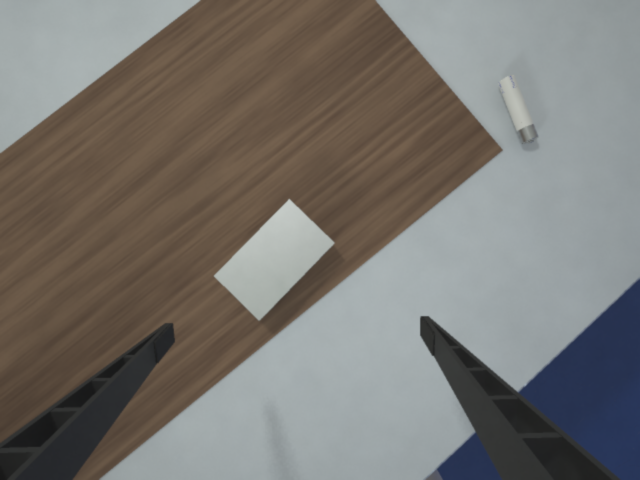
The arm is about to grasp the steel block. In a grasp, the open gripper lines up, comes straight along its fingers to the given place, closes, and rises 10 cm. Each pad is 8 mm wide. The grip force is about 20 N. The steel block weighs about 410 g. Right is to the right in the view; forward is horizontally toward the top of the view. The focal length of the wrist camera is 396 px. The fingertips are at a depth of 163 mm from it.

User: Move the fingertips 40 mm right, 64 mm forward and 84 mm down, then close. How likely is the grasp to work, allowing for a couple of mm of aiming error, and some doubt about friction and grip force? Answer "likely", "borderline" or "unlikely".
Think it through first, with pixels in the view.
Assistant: Open fingertips: [288, 206] and [447, 202]
Their height above the table: 10 mm
Way in: a finger hits the steel block at [286, 215].
Answer: unlikely

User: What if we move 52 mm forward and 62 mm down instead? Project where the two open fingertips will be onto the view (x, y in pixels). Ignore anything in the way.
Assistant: [215, 222] and [391, 217]

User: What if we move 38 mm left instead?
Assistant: [80, 332] and [326, 325]
